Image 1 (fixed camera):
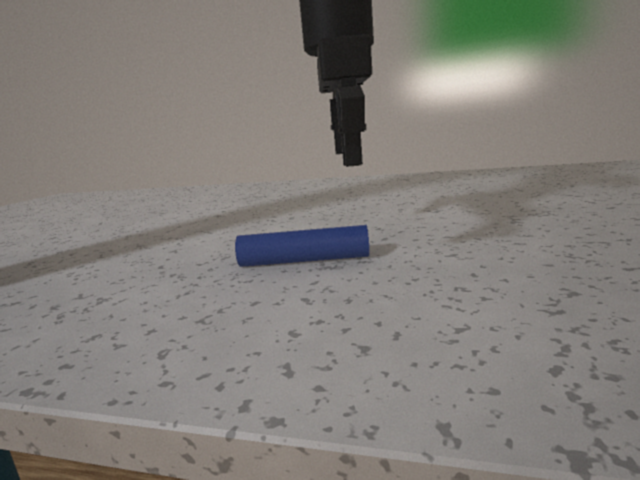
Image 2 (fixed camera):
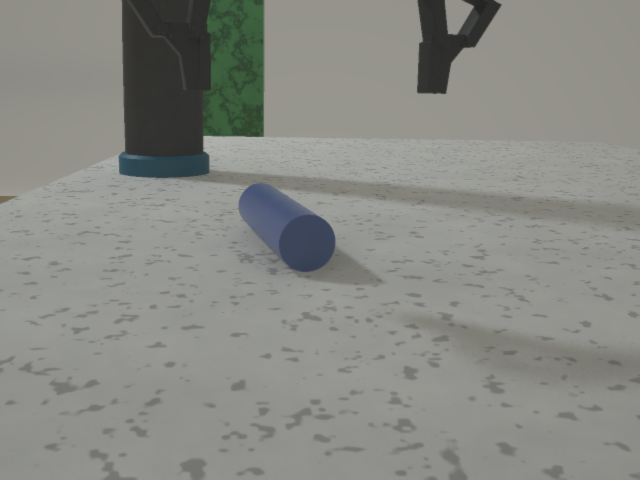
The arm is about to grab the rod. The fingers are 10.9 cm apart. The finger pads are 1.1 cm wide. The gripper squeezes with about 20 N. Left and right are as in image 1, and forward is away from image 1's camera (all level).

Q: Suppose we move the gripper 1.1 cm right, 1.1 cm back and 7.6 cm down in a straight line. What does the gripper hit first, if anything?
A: Nothing
